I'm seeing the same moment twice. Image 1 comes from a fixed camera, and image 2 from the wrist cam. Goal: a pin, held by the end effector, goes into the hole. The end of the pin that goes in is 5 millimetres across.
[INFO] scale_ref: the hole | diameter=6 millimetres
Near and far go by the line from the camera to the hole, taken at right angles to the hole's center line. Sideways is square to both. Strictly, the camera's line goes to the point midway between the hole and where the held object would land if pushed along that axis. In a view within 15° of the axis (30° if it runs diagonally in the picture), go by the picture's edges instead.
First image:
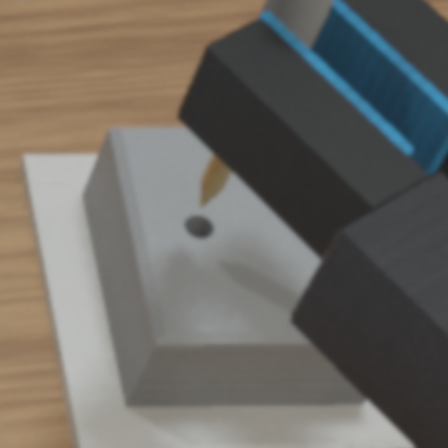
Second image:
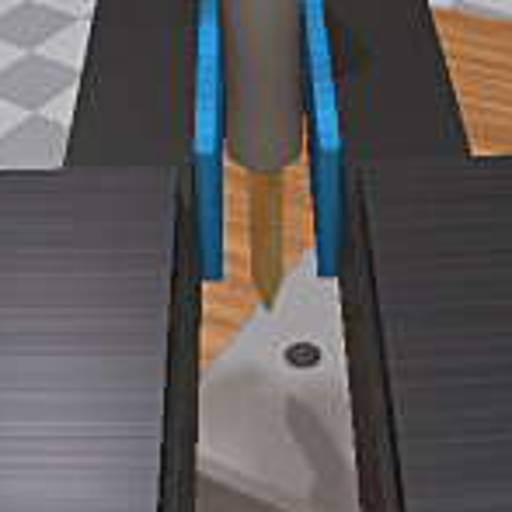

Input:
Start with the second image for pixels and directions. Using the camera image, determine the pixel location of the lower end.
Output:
[268, 311]
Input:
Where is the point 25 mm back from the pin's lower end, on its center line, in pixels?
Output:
[265, 184]
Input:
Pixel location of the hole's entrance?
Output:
[302, 355]
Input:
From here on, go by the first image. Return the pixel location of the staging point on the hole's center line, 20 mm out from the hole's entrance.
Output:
[229, 163]
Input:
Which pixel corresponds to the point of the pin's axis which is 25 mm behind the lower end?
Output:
[241, 122]
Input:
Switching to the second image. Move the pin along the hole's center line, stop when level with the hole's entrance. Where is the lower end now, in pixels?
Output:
[269, 362]
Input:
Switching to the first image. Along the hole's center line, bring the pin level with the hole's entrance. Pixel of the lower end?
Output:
[184, 243]
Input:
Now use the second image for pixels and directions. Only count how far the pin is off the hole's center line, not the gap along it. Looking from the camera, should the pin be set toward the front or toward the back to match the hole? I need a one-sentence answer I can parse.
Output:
It should be set toward the back.
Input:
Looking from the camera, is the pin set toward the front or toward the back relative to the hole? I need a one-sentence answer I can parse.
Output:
It is set toward the front.
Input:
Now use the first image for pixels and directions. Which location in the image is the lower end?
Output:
[201, 206]
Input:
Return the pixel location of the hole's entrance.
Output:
[199, 226]
